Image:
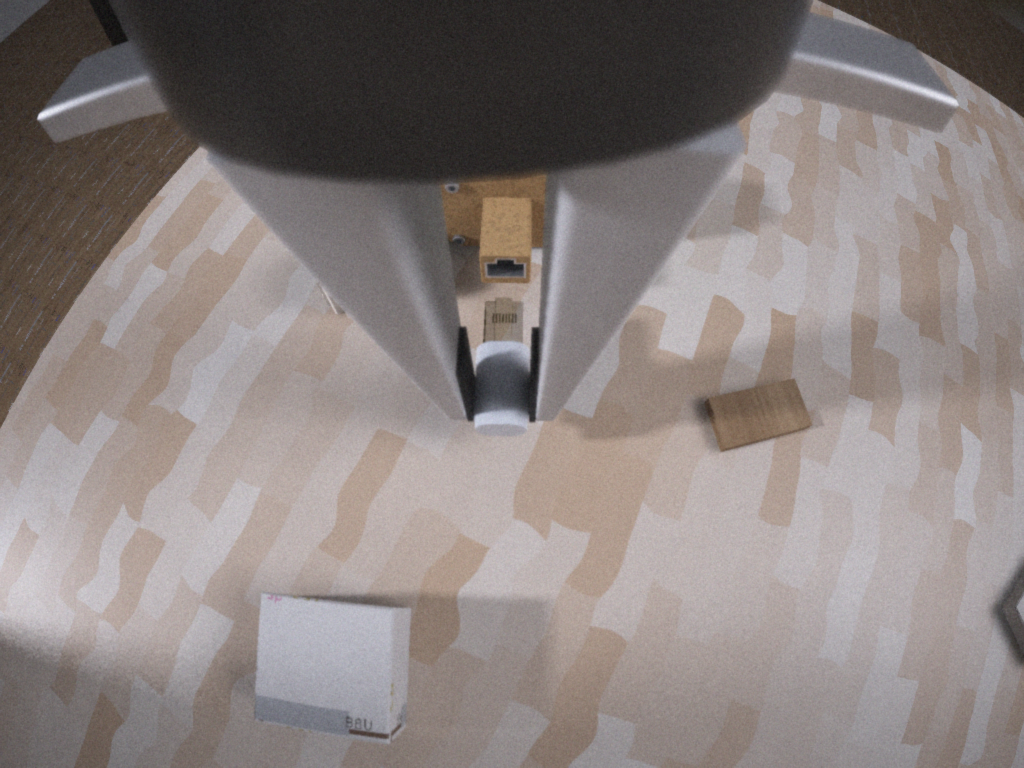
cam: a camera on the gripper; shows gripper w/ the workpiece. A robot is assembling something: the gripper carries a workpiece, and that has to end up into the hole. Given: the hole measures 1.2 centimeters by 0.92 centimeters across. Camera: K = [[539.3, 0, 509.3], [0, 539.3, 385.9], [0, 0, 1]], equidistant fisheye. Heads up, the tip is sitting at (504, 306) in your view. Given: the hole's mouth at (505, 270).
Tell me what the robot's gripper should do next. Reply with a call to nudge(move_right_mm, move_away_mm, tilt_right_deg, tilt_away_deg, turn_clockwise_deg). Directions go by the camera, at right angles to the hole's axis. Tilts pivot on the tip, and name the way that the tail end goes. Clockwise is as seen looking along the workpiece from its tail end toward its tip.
nudge(0.0, 0.0, 0, 0, 1)
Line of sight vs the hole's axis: 54°
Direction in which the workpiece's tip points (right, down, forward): [0.02, -0.92, 0.40]
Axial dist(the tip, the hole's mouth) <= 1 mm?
No
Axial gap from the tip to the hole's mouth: 13.9 mm
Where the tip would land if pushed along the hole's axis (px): (505, 270)
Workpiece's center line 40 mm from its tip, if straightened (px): (500, 429)
